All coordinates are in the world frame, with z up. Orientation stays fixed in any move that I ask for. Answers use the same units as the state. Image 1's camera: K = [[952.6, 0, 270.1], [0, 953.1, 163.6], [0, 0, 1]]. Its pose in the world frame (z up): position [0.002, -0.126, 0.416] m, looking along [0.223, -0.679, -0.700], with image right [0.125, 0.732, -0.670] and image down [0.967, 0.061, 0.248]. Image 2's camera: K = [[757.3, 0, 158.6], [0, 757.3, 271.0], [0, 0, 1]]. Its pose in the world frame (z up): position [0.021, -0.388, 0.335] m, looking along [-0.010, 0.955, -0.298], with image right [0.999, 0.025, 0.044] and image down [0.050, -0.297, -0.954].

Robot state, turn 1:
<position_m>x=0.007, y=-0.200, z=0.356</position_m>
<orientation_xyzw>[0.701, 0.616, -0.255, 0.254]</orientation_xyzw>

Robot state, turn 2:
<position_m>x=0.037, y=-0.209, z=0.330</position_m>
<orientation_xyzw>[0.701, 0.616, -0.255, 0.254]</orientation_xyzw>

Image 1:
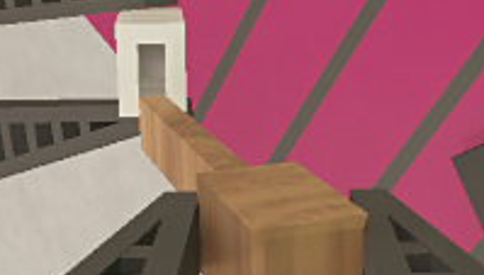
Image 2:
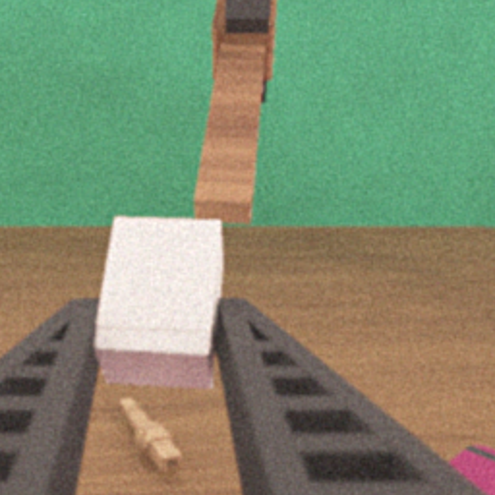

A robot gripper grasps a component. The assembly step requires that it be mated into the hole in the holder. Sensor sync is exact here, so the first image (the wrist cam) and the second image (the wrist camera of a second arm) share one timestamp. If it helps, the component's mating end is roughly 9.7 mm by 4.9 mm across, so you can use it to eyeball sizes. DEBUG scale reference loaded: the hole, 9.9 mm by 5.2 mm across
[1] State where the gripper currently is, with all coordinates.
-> x=0.037, y=-0.209, z=0.330

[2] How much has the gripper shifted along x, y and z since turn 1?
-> x=0.030, y=-0.009, z=-0.026

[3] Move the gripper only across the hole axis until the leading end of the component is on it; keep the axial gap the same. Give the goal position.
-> x=0.029, y=-0.208, z=0.330
